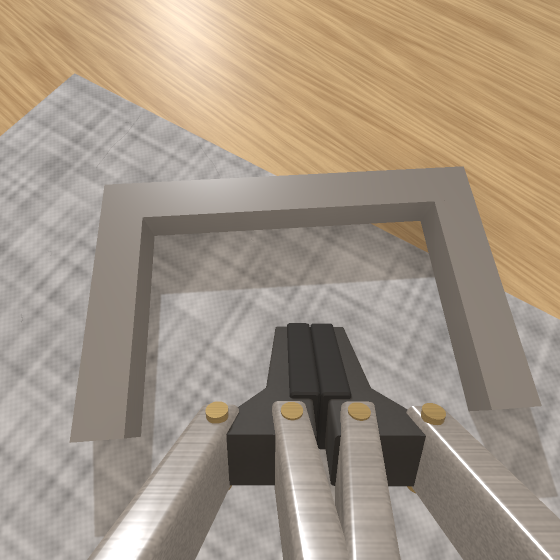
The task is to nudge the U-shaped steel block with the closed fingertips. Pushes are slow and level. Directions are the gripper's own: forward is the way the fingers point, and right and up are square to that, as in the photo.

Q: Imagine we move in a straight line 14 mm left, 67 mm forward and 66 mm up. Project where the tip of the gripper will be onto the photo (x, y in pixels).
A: (269, 117)

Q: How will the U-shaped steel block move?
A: It slides along with almost no turn.
